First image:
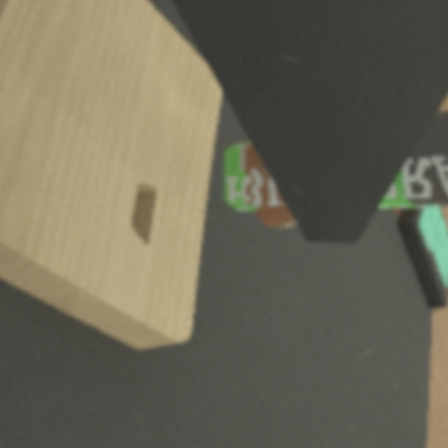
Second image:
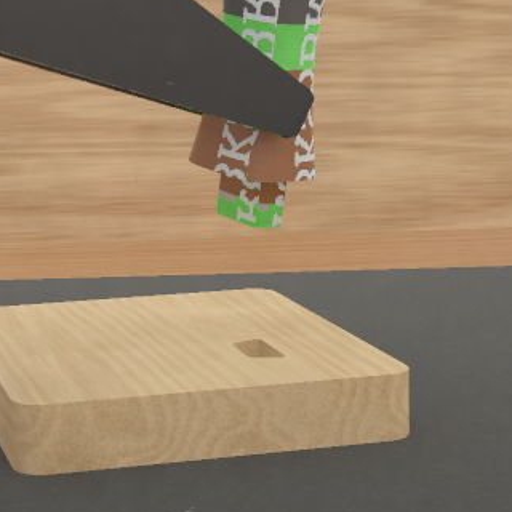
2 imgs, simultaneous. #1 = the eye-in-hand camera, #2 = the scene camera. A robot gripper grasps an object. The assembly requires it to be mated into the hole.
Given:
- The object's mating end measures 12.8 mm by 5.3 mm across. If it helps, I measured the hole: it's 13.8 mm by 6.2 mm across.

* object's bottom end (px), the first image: [232, 176]
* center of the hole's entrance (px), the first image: [144, 210]
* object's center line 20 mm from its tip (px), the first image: [331, 167]
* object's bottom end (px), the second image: [245, 219]
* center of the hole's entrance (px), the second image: [256, 349]
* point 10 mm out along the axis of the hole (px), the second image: [256, 292]
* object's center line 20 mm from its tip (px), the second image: [259, 105]
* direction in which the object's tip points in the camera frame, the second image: [-0.10, 0.97, 0.23]
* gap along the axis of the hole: 23 mm
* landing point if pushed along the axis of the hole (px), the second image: [246, 349]
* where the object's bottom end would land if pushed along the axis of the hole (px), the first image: [138, 205]
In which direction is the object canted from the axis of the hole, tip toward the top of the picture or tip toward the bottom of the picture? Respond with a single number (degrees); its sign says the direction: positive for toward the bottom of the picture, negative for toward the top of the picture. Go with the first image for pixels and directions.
-9
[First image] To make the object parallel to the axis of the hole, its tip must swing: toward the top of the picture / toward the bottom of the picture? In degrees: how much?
9° down
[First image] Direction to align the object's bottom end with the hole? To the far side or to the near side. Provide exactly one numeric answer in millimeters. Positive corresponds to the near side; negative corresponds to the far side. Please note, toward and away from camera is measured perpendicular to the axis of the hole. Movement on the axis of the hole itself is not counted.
-1
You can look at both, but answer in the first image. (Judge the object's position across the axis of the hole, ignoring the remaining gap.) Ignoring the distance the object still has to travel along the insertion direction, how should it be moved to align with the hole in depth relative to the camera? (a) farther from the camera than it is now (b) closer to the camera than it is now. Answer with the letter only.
a
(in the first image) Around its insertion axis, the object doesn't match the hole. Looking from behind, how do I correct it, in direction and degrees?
Clockwise by 25°
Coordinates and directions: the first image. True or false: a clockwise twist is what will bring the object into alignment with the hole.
True
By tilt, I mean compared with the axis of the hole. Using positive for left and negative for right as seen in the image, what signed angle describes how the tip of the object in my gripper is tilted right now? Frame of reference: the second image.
8°
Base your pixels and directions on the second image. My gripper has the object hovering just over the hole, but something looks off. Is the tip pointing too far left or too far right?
Too far left.
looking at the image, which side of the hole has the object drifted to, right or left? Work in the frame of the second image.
left
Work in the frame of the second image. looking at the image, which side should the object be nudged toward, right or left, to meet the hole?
right
